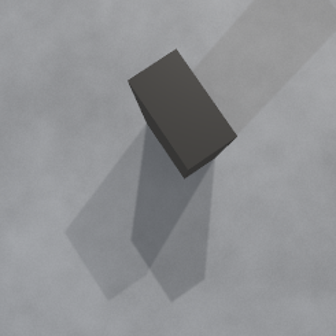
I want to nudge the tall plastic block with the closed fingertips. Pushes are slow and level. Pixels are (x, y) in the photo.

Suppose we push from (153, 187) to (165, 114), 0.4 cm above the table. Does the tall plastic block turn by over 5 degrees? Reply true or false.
true
